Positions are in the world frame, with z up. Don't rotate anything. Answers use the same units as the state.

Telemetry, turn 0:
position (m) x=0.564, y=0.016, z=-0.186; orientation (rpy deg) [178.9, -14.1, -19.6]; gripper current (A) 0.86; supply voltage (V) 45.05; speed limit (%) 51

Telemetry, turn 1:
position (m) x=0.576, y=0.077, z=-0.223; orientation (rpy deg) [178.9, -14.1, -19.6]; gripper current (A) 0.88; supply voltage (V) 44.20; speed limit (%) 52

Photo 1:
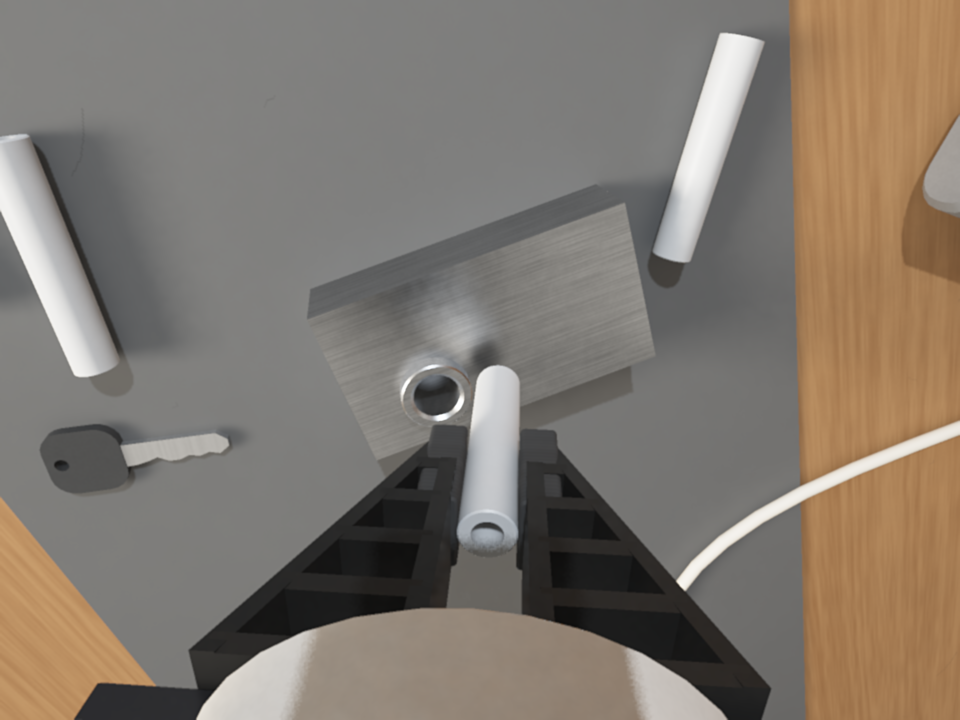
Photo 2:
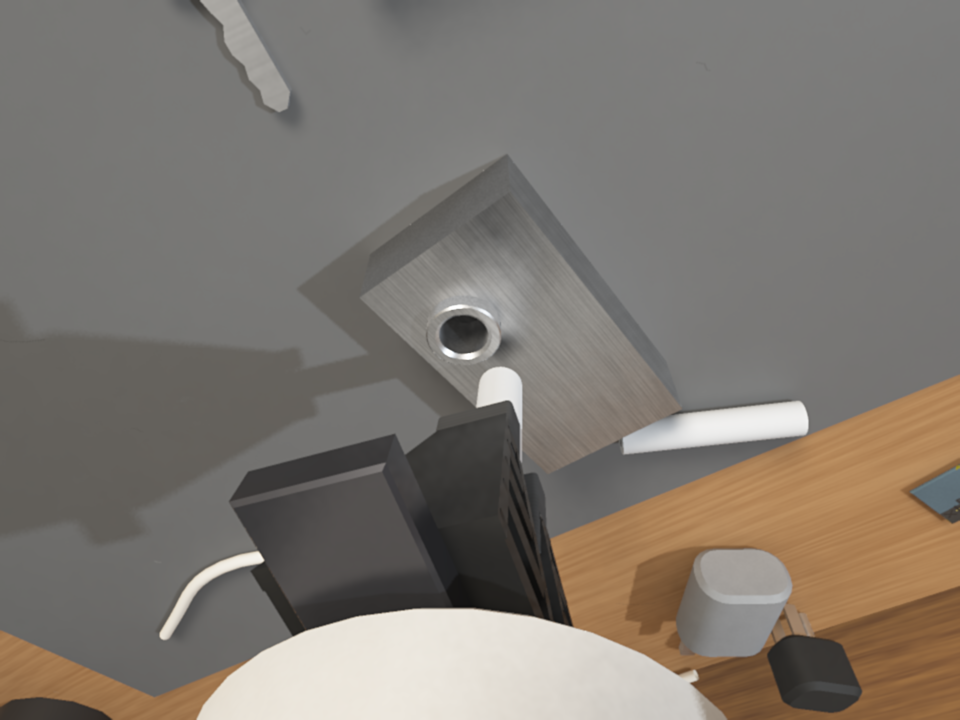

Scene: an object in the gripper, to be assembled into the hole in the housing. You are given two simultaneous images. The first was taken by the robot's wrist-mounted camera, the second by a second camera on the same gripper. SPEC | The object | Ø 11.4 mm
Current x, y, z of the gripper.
x=0.576, y=0.077, z=-0.223
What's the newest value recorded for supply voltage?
44.20 V
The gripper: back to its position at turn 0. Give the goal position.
x=0.564, y=0.016, z=-0.186
